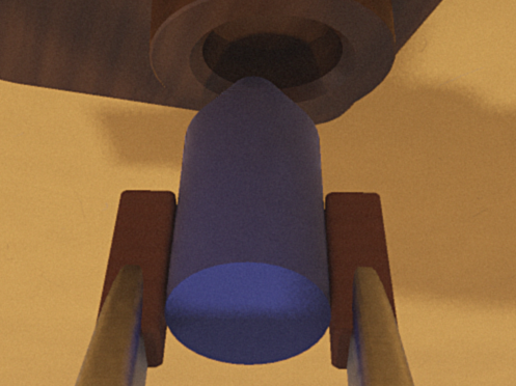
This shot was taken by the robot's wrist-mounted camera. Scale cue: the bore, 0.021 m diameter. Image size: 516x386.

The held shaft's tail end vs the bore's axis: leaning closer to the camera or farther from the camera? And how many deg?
closer, 22 deg

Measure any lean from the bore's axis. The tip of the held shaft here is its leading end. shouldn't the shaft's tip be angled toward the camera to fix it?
yes

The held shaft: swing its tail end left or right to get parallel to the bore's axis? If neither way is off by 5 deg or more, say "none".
none

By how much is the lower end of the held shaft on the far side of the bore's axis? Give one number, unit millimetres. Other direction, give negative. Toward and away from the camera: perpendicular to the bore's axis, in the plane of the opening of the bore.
+5.0

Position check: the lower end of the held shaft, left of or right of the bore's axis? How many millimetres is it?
left, 2.9 mm

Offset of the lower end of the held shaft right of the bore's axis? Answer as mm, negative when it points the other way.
-2.9

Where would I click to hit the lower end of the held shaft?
[253, 96]

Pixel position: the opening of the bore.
[272, 63]

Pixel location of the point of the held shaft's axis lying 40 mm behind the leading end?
[248, 305]

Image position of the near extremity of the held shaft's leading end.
[253, 76]

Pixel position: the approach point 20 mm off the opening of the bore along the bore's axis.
[275, 186]

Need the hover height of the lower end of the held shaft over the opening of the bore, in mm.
2.7 mm

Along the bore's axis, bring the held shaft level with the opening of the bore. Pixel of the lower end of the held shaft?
[253, 81]
